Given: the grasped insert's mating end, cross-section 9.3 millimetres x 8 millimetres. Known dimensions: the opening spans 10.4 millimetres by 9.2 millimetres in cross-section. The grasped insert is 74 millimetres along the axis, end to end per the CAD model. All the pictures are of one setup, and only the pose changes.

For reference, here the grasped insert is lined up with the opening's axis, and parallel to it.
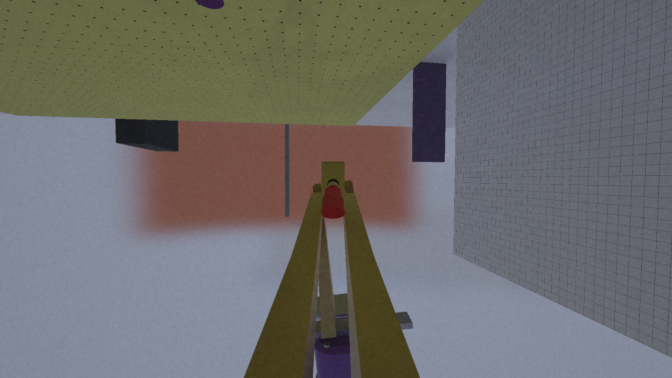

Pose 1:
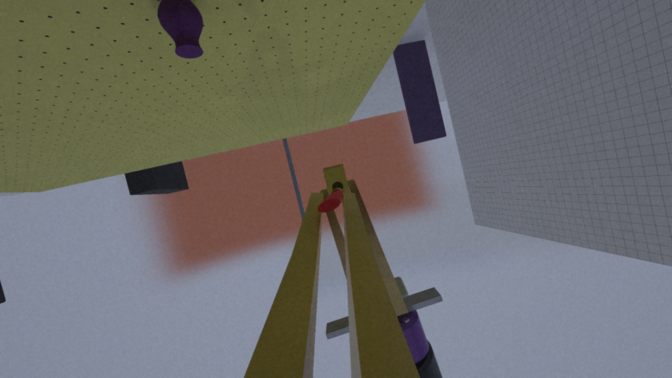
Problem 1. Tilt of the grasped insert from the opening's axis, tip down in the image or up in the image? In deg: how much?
6 degrees down
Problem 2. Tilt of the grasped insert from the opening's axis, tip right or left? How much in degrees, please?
4 degrees right
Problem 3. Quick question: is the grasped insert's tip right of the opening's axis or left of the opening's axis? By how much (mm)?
0 mm
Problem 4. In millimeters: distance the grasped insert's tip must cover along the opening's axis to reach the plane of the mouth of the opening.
Unclear from nearly end-on: probably 11 to 34 mm. A side view would settle it.

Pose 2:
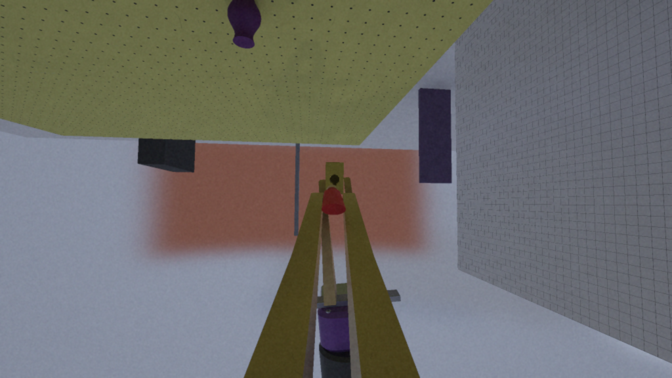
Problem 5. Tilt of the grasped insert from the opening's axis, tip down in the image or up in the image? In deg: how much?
2 degrees up
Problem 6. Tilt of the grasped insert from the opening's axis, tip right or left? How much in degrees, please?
3 degrees left
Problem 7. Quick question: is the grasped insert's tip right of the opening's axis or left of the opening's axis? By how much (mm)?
0 mm
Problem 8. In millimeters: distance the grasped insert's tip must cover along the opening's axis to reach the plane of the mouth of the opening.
Unclear from nearly end-on: probably 46 to 72 mm. A side view would settle it.

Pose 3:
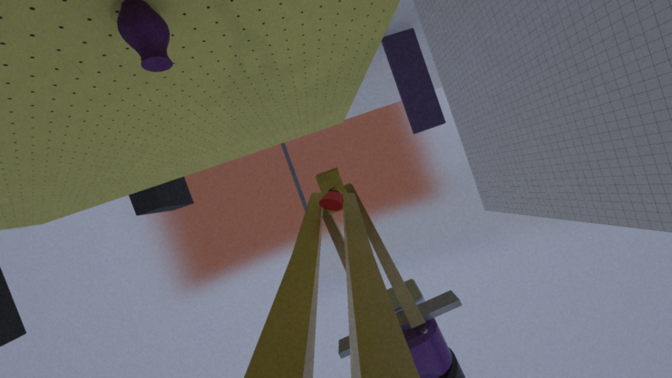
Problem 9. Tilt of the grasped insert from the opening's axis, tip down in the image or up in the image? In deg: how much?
7 degrees down
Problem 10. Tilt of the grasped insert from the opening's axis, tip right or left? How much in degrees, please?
2 degrees right
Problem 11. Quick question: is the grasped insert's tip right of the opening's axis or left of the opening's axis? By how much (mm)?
1 mm right
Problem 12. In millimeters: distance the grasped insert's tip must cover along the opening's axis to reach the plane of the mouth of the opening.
Unclear from nearly end-on: probably 0 to 14 mm. A side view would settle it.
